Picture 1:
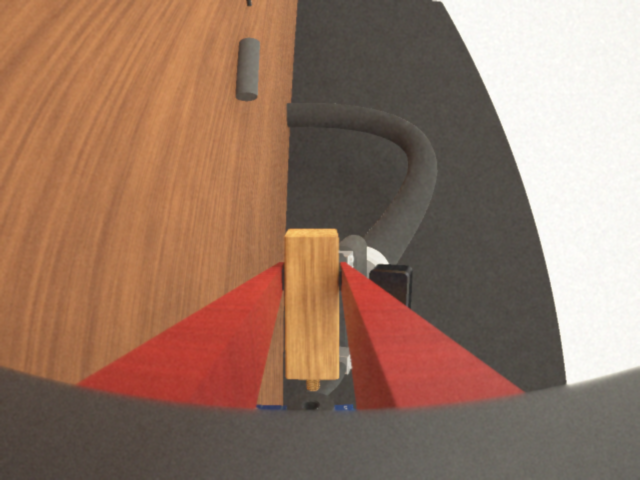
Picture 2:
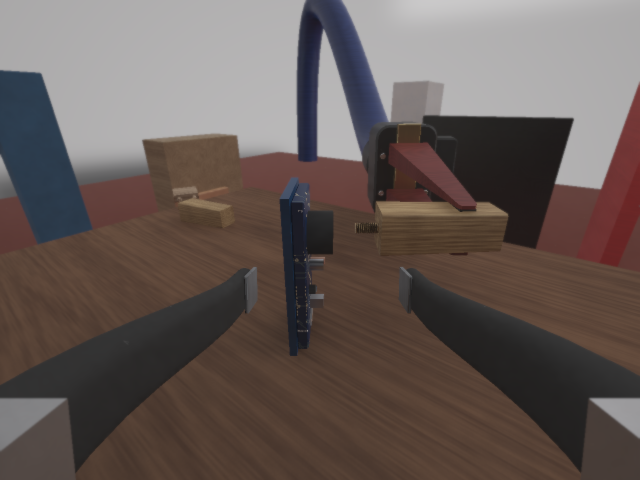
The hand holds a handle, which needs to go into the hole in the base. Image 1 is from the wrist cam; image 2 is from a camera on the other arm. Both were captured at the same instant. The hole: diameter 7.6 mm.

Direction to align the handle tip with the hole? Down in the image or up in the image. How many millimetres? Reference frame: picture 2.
down, 2 mm
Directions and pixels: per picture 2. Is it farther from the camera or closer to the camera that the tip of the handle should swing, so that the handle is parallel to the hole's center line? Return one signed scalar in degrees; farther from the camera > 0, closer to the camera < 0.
0
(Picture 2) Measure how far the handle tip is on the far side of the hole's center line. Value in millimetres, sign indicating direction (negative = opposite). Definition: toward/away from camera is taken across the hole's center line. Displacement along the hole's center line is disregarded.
+2
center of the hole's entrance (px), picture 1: (310, 404)
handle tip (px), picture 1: (312, 387)
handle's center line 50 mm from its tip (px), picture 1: (312, 285)
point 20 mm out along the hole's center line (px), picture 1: (309, 370)
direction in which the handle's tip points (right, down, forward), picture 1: [0.00, 0.98, 0.17]
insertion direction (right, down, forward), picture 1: [0.02, 0.99, 0.17]
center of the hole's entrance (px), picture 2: (333, 232)
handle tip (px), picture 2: (355, 228)
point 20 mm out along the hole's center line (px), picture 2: (371, 232)
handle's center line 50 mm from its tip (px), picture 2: (450, 226)
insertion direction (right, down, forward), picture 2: [-1.00, 0.00, 0.01]
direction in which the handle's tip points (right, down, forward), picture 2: [-1.00, 0.02, 0.01]
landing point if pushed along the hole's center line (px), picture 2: (333, 228)
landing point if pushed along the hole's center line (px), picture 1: (313, 407)
